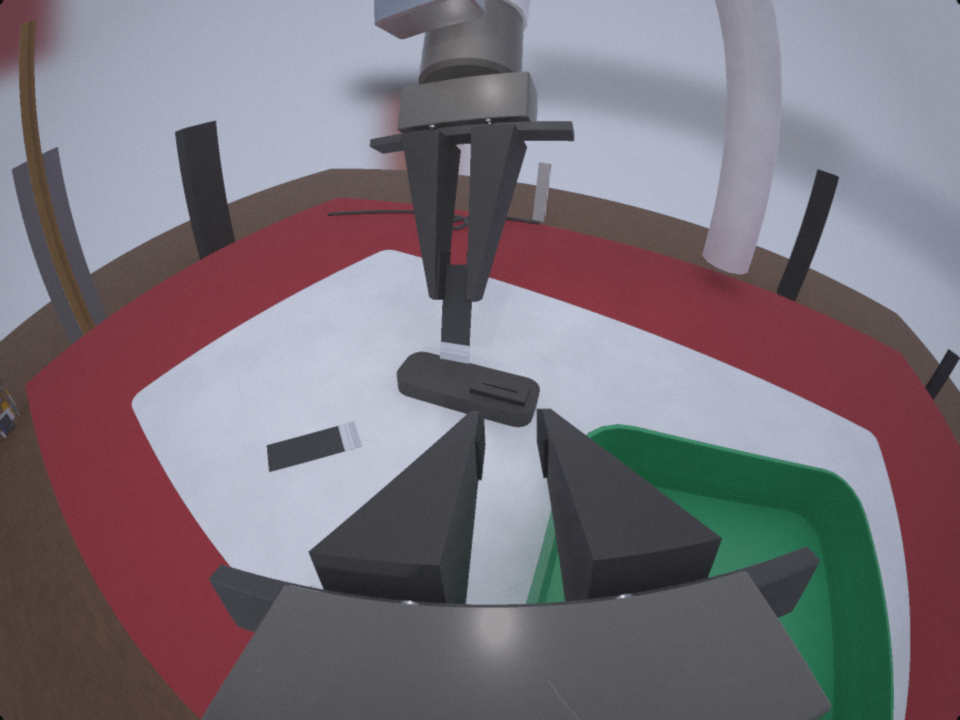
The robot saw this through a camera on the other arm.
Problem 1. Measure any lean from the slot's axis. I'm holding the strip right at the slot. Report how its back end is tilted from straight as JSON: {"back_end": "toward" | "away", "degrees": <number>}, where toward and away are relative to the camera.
{"back_end": "away", "degrees": 27}

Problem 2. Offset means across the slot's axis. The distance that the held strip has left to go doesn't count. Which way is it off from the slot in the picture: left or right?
Left

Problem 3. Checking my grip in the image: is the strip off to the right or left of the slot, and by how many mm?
Left, 27.8 mm

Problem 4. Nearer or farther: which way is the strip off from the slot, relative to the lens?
Farther
